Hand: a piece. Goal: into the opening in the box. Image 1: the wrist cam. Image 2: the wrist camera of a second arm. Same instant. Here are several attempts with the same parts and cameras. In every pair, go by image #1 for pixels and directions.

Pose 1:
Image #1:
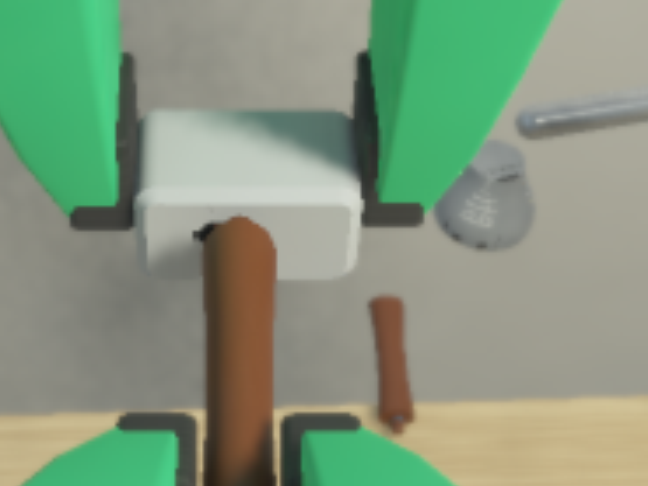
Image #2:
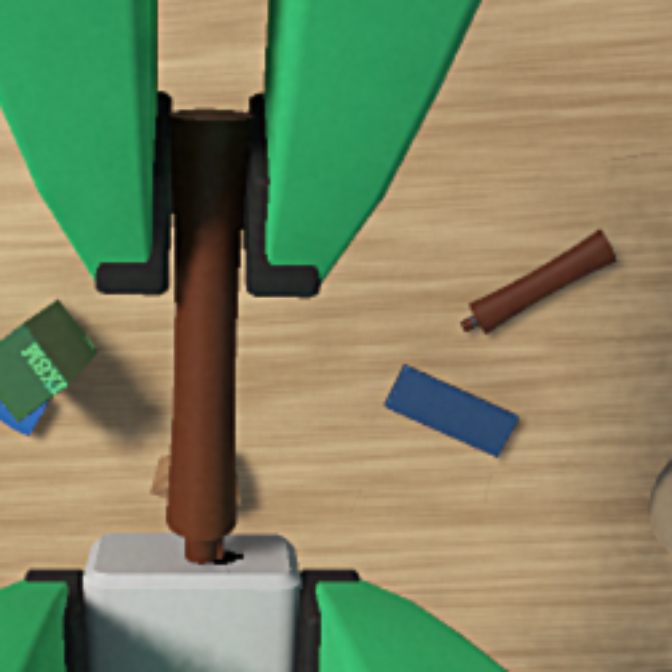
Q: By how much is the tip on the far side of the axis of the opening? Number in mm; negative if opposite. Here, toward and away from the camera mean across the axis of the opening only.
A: -2

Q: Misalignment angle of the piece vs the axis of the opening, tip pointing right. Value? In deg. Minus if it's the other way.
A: +1

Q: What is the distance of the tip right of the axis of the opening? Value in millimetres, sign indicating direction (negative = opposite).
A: +3

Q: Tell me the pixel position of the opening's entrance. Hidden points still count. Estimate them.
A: (218, 235)

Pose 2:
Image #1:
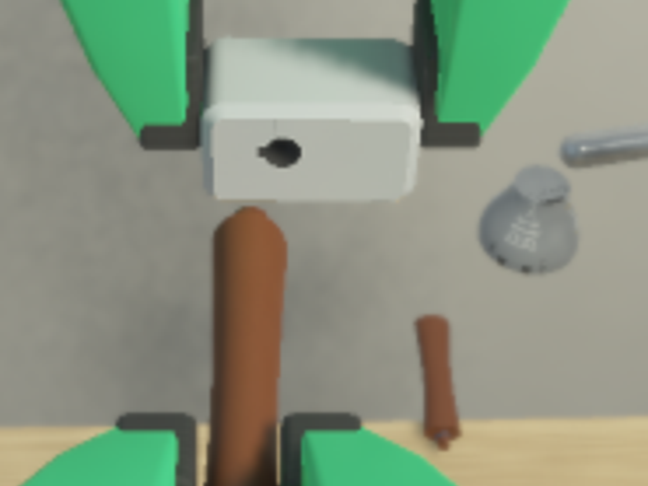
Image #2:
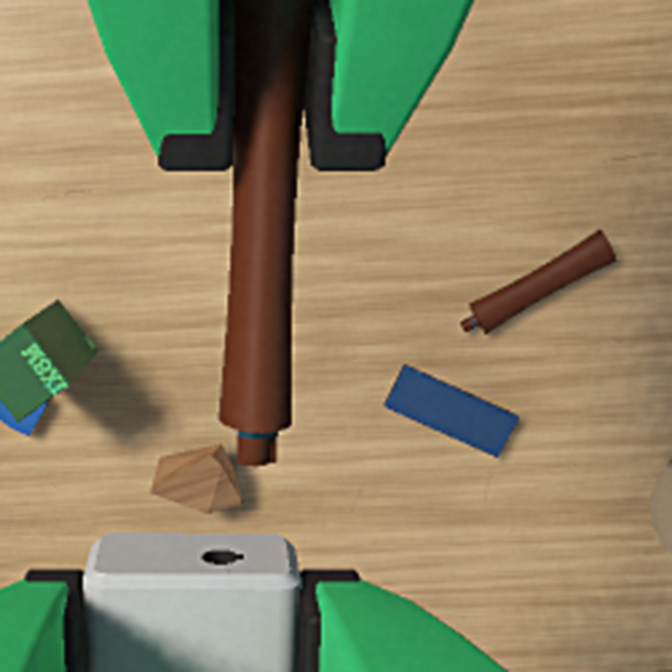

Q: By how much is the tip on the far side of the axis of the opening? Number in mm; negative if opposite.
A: -1

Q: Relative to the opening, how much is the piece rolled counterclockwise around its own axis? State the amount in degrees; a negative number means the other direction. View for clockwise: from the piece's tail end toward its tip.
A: +5

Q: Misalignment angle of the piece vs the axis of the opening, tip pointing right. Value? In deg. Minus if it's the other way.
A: +1

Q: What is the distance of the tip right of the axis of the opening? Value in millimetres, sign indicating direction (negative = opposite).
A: -4

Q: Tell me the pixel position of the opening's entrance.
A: (282, 152)

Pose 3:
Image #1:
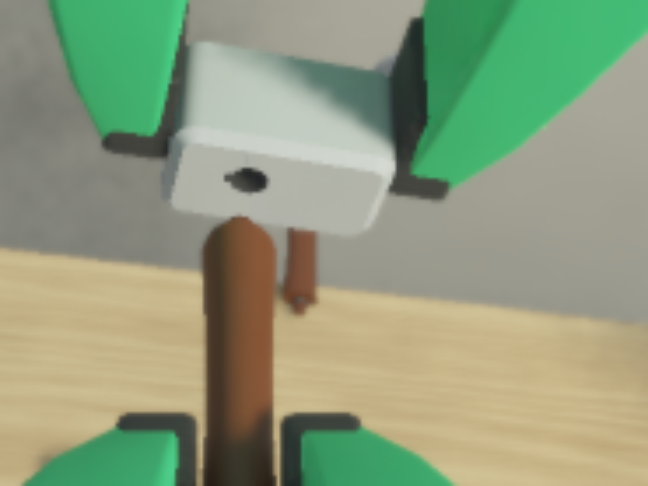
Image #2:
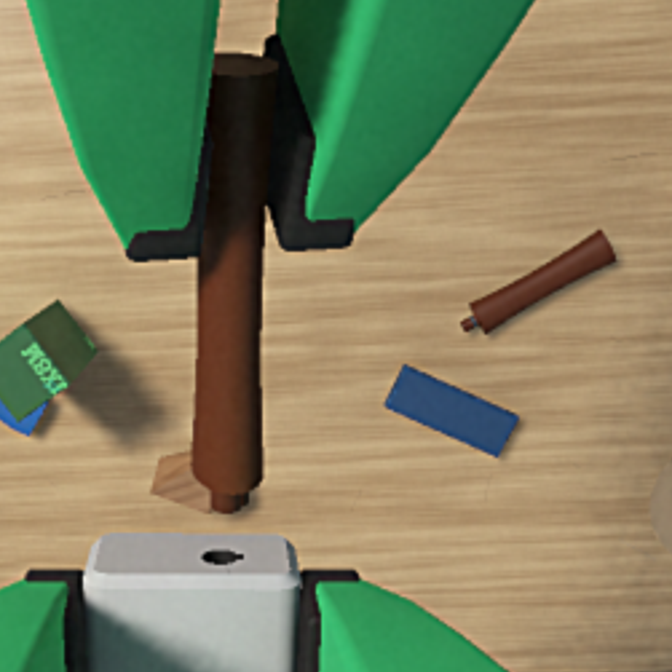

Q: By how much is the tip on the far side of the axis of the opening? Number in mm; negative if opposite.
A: +1

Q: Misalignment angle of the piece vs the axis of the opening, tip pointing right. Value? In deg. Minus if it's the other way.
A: -2

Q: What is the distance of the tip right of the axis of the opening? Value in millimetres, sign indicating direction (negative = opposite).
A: -1

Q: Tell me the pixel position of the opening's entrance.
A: (249, 180)

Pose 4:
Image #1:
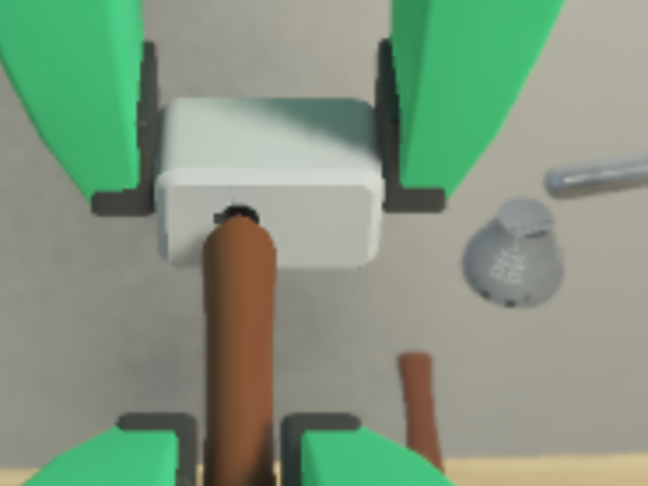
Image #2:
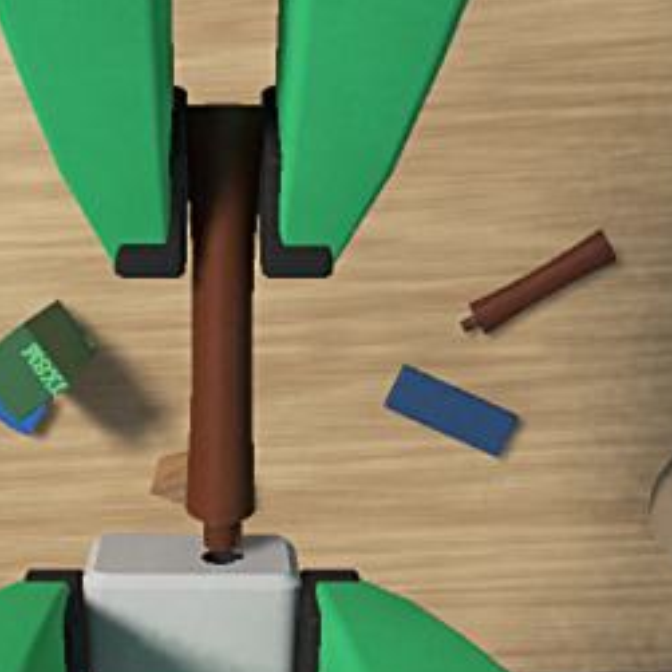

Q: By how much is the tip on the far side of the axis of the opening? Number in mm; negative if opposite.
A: 0

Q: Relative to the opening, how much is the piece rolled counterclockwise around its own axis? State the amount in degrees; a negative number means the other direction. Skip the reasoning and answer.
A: 0

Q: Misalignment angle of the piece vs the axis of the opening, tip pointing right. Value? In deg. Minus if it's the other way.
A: 0

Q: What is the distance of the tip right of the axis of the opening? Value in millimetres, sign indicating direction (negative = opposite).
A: 0

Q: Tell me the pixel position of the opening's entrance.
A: (239, 219)

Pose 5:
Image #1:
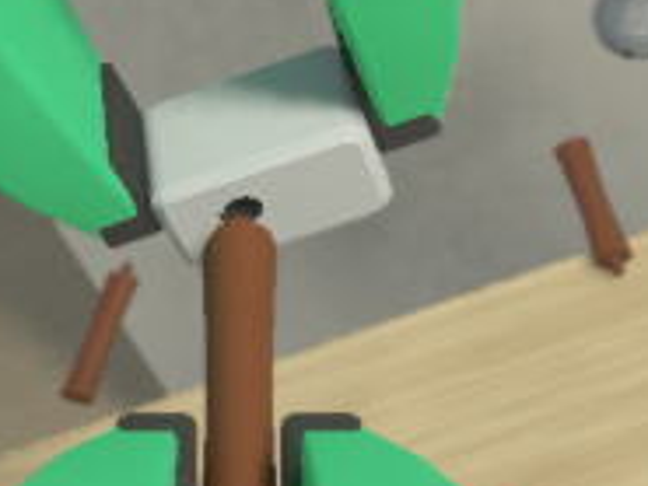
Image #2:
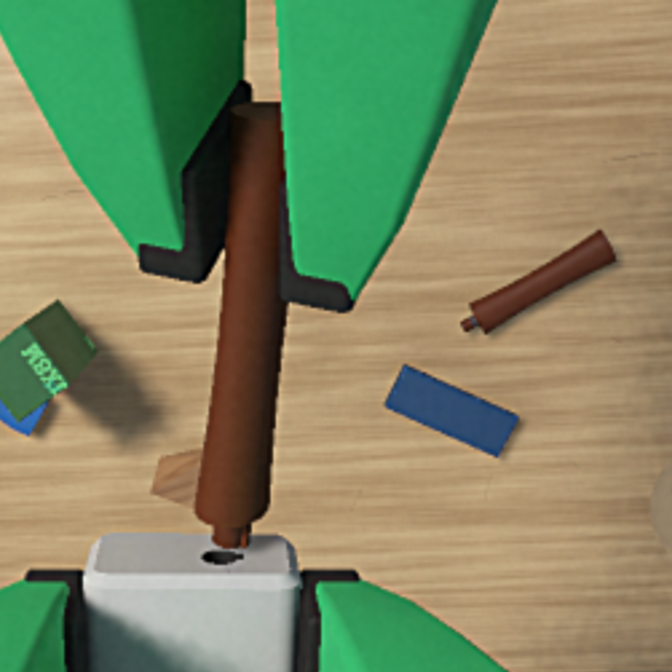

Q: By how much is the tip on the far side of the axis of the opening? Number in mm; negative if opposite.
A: +1

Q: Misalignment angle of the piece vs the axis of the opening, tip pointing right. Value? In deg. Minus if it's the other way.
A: +7

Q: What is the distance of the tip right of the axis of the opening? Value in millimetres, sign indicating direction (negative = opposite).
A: -1

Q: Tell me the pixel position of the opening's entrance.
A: (243, 210)
